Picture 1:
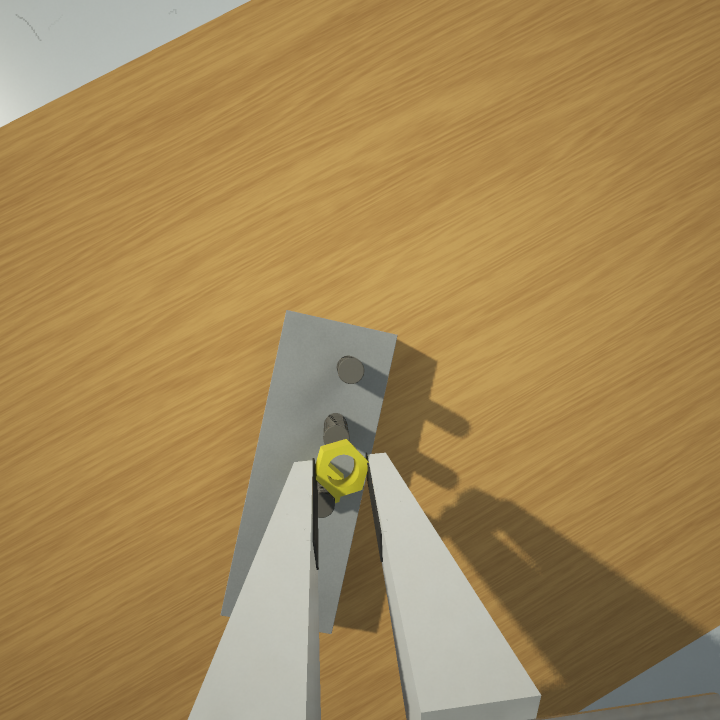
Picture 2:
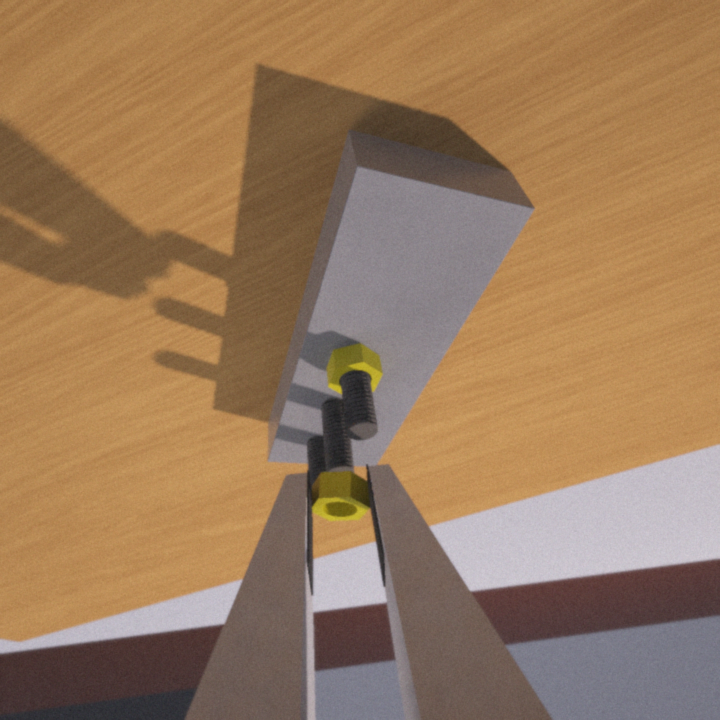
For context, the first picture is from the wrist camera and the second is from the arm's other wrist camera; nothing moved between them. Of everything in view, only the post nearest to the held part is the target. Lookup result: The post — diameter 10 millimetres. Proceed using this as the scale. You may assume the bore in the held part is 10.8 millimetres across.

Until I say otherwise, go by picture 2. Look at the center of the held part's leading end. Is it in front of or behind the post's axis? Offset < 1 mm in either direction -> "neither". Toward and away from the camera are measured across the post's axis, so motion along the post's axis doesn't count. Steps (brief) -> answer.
Picture 2: leading end at (341, 483), post at (340, 473)
Picture 1: leading end at (338, 464), post at (336, 438)
Let g be the gap along the axis, d the offset away from picture 2's camera, and s the offset to the right in picture 2
s ≈ -0.1 mm
In picture 2 it looks 2.9 mm out along the axis: 0.88 g + 0.47 d = 2.9
In picture 1 it looks 8.9 mm out along the axis: 0.21 g - 0.98 d + 0.03 s = 8.9
Solving: g = 7.3 mm, d = -7.5 mm
So: in front
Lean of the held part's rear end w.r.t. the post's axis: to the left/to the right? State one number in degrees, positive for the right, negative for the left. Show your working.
Leading end at (341, 483)
10 mm back along its center line: (339, 514)
If it were straight, that would be at (344, 514)
The difference has a component of 4.7 px to the left
At about 3.35 px/mm, that's 4.7 / 3.35 = 1.4 mm
Its rear end leans asin(1.4 / 10) = 8° that way, so its leading end points to the right
So: -8
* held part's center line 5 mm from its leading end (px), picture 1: (341, 468)
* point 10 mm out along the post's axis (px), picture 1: (336, 444)
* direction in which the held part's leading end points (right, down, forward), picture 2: [0.03, -0.75, 0.66]
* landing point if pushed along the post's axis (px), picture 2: (339, 462)
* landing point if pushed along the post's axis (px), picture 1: (338, 458)
